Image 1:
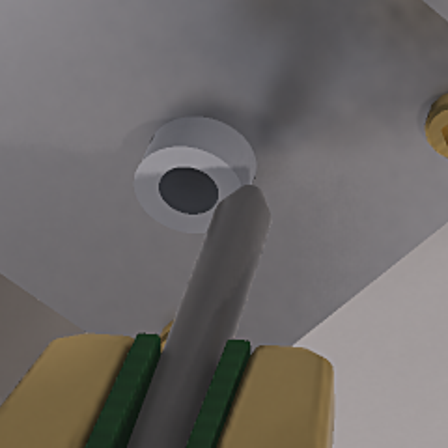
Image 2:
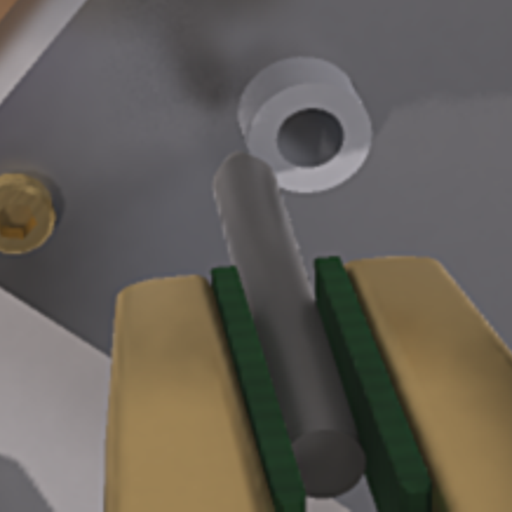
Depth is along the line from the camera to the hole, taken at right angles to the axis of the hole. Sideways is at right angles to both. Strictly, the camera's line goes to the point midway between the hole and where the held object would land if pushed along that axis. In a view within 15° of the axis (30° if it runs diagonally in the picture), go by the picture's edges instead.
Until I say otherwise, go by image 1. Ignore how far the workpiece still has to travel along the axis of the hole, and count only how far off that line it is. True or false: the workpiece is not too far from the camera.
True
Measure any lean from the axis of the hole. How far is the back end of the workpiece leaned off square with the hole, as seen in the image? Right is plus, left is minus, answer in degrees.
2°
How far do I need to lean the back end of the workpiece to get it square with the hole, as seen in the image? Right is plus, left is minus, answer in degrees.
-2°
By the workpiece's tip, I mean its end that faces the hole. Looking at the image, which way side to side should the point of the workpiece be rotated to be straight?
Right
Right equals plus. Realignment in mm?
-4.1 mm
